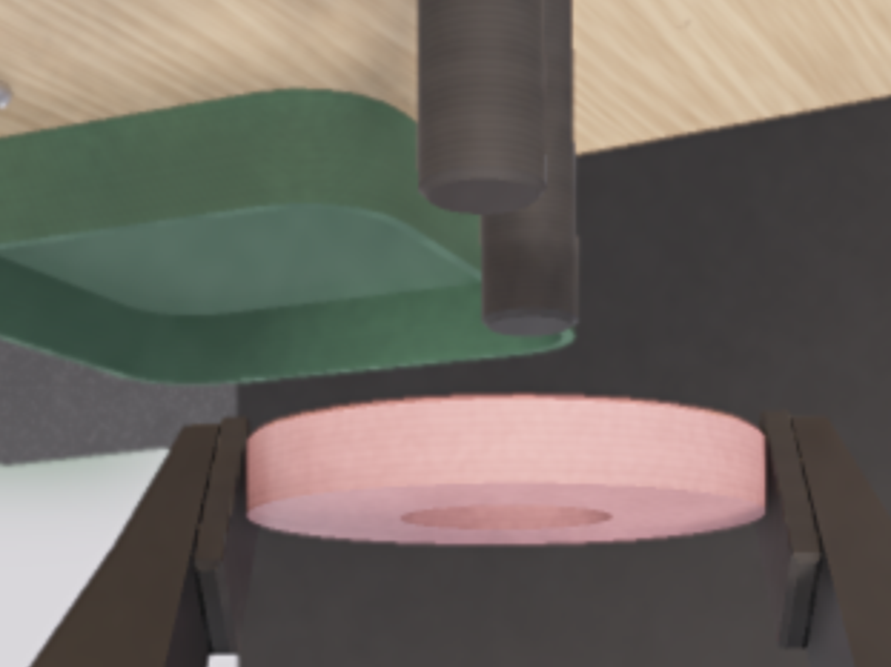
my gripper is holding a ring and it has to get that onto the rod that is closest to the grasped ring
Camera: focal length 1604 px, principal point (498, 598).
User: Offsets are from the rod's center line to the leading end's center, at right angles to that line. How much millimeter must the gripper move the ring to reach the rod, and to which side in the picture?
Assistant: 1 mm to the left
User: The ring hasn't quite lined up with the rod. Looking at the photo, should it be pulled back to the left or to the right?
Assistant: It should be pulled back to the left.
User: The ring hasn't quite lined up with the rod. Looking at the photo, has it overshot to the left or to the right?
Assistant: It has overshot to the right.
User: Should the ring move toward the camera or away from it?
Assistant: toward
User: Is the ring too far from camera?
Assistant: Yes
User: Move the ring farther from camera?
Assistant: No
